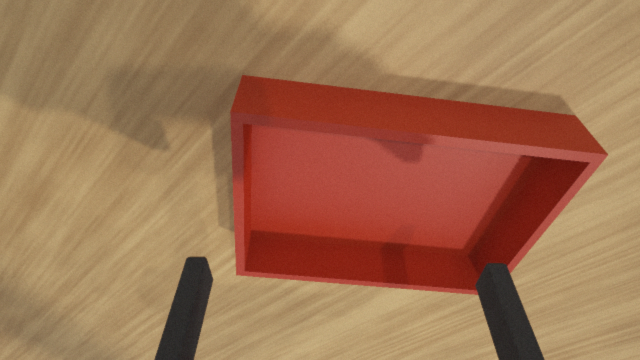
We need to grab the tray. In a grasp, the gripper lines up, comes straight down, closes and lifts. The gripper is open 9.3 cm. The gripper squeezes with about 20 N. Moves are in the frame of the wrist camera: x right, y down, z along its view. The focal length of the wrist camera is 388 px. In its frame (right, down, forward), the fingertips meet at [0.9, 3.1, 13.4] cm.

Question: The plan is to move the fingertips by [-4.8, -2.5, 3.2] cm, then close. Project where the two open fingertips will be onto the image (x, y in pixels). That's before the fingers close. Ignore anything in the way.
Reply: [121, 192] and [337, 197]

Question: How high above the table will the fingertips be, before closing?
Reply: 1.0 cm

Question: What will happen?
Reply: It's held firmly, and lifts cleanly.
